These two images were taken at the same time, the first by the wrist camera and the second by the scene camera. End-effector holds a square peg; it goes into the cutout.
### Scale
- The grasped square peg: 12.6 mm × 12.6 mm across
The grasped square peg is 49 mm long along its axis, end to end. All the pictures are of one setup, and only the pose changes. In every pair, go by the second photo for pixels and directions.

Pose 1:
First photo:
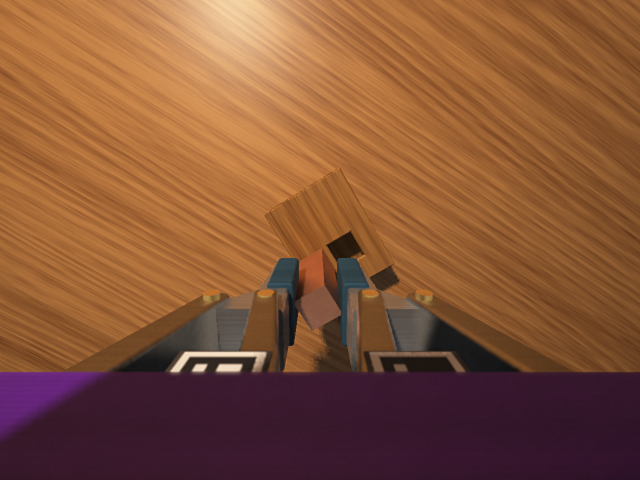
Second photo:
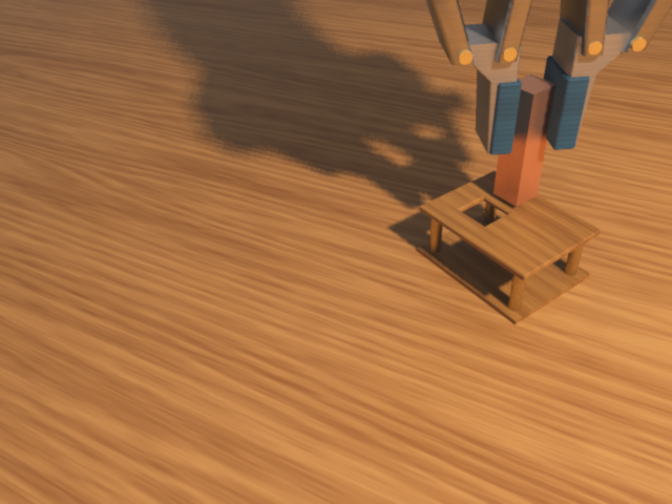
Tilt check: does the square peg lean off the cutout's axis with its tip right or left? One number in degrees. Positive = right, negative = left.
0
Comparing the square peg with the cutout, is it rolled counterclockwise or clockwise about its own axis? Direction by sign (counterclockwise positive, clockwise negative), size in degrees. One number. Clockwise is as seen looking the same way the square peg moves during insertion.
0
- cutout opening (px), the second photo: [484, 210]
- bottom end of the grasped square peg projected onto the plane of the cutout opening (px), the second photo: [514, 198]

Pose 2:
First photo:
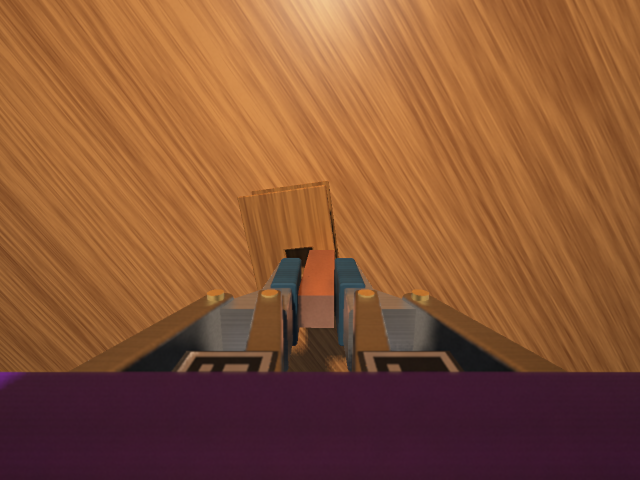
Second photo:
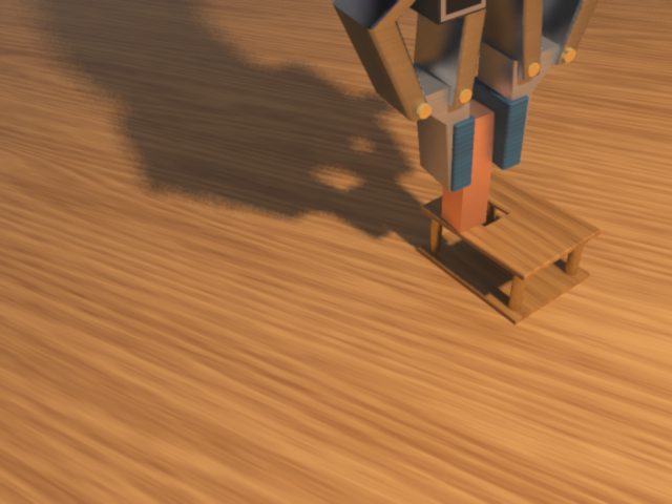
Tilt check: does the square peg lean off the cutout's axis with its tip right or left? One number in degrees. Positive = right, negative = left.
1
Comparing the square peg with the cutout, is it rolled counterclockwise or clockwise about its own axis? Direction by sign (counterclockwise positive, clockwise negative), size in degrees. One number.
-7
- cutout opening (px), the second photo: [484, 210]
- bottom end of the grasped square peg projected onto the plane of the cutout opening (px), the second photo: [463, 220]

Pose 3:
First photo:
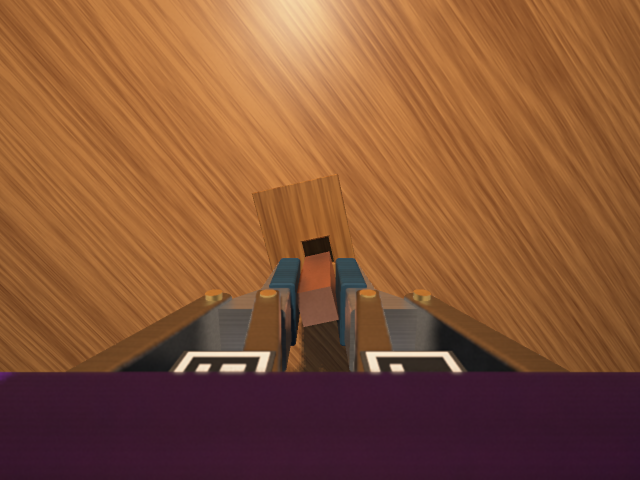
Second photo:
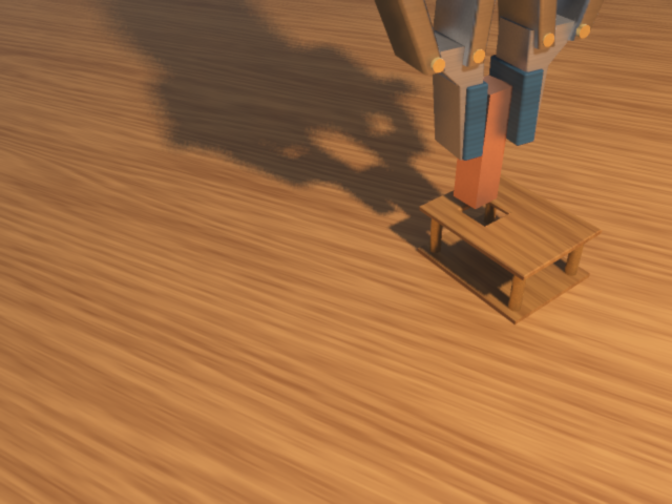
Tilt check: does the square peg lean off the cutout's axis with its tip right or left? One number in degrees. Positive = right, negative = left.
-1
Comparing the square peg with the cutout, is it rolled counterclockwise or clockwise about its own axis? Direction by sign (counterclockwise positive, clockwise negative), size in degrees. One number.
1
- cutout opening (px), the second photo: [484, 210]
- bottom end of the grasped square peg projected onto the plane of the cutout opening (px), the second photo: [474, 204]

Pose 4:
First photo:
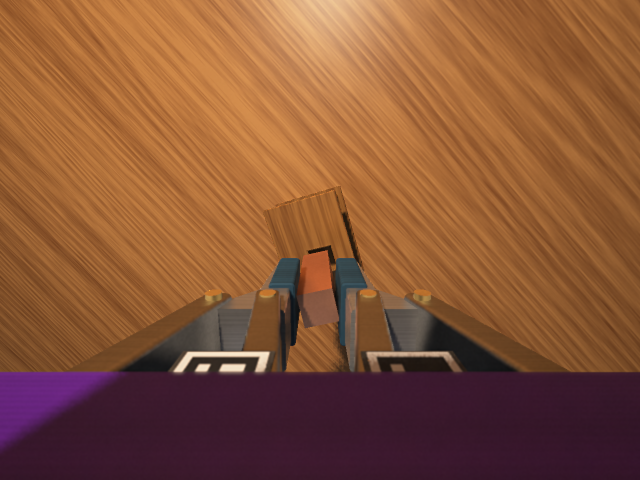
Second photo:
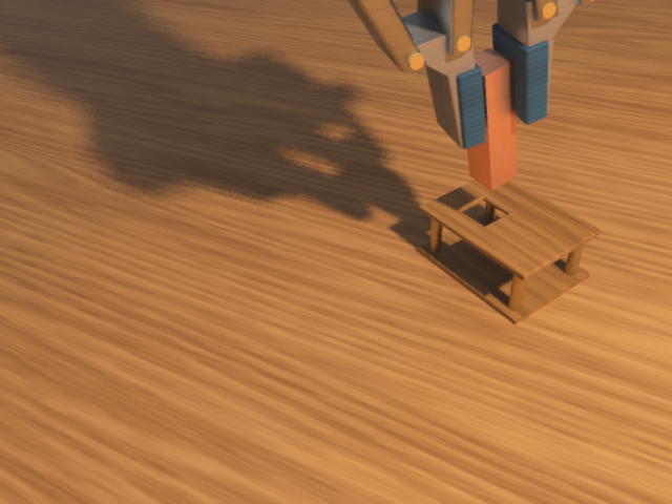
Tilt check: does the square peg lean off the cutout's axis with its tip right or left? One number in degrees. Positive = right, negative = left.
8
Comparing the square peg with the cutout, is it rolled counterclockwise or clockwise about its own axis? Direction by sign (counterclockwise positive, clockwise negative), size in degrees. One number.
-4
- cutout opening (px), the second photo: [484, 210]
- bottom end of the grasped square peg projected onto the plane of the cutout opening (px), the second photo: [487, 219]

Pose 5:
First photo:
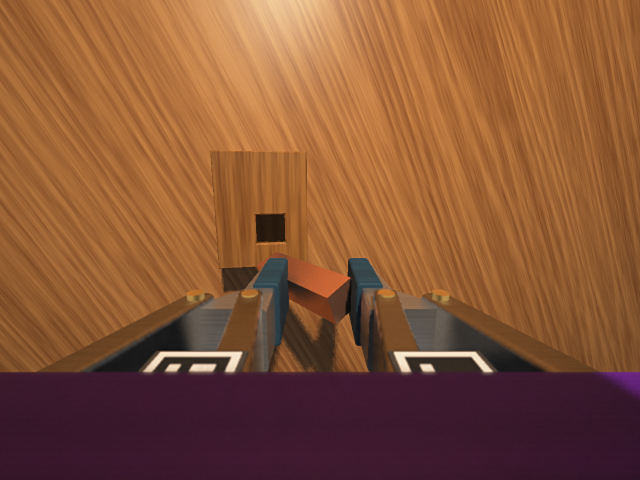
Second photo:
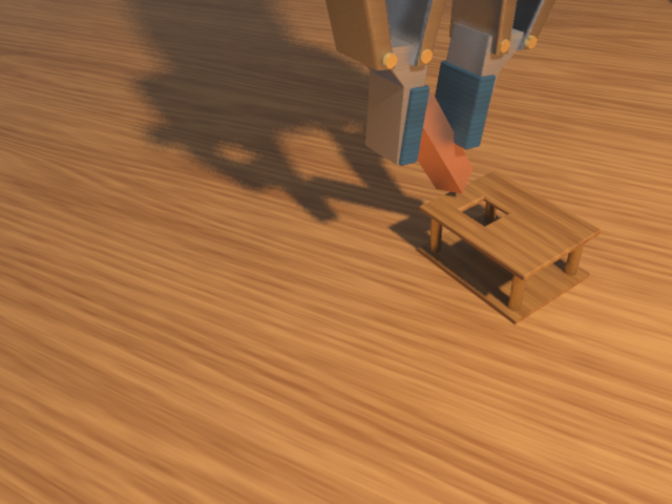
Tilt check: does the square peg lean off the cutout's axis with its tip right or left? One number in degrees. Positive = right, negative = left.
20
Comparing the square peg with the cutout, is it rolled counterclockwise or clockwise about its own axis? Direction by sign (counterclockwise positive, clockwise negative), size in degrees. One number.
21
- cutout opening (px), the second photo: [484, 210]
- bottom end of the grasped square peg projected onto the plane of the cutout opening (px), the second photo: [453, 190]
